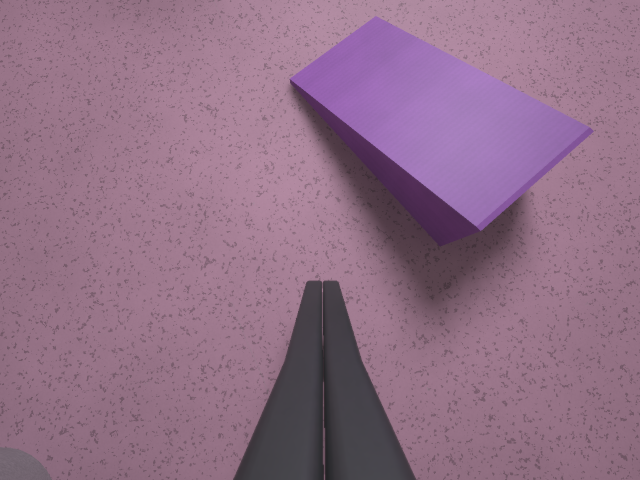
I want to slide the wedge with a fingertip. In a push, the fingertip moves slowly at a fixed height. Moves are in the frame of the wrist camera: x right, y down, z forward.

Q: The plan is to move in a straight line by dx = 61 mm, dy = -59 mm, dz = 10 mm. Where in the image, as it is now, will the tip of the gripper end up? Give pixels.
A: [469, 139]

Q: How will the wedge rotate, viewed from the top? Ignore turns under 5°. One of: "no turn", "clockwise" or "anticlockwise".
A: anticlockwise
